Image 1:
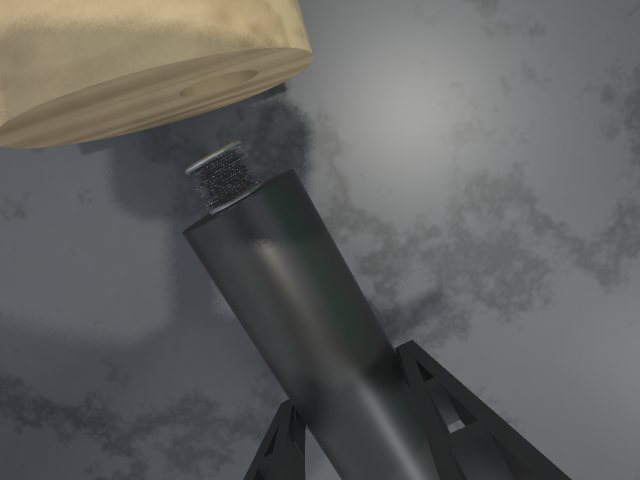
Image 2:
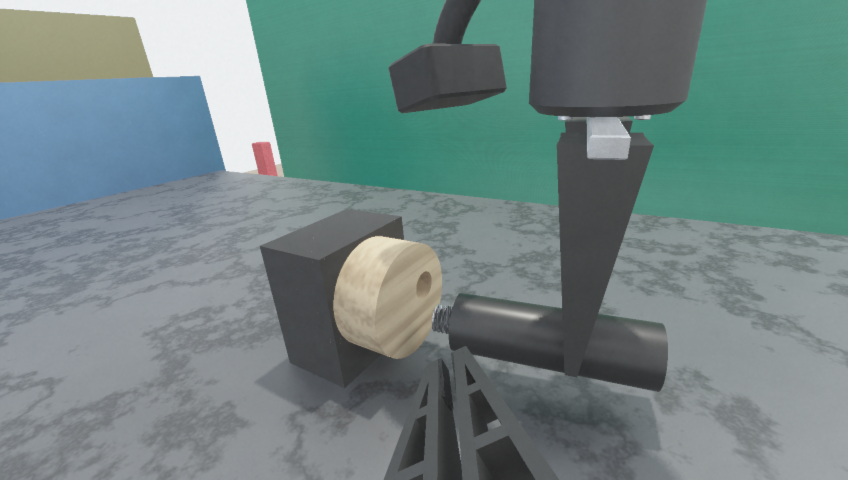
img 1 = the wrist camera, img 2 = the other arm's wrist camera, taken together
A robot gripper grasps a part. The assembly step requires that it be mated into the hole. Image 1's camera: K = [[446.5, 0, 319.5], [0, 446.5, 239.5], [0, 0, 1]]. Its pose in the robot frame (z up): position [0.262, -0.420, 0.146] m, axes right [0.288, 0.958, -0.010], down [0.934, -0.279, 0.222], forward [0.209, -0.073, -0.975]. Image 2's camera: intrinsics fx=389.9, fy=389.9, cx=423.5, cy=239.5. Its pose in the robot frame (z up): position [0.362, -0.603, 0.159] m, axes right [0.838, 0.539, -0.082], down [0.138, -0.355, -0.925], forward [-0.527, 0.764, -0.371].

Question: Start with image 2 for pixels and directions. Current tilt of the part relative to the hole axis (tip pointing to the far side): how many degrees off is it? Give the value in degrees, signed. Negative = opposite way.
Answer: -11
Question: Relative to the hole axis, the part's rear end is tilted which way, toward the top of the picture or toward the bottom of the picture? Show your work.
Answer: Tip at (435, 317)
50 mm back along its center line: (527, 333)
If it were straight, that would be at (522, 342)
The difference has a component of 9.0 px toward the top of the picture
At about 2.01 px/mm, that's 9.0 / 2.01 = 4.5 mm
Its rear end leans asin(4.5 / 50) = 5° that way, so its tip points toward the bottom of the picture
Final answer: up
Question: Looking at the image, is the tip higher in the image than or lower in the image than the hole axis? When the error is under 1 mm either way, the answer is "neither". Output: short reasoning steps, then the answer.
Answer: Tip at (435, 317), hole at (424, 285)
Gap along the axis ≈ 12.7 mm
Pushed straight in, it lands at (417, 312)
Its miss has a component of 28.1 px toward the bottom of the picture
Scale that way ≈ 1.74 px/mm
Offset = 28.1 / 1.74 = 16.1 mm
Final answer: lower
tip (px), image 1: (211, 155)
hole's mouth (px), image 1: (219, 83)
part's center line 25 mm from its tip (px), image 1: (264, 242)
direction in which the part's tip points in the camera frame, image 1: [-0.48, -0.85, -0.23]
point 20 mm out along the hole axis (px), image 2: (454, 292)
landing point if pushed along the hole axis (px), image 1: (193, 102)
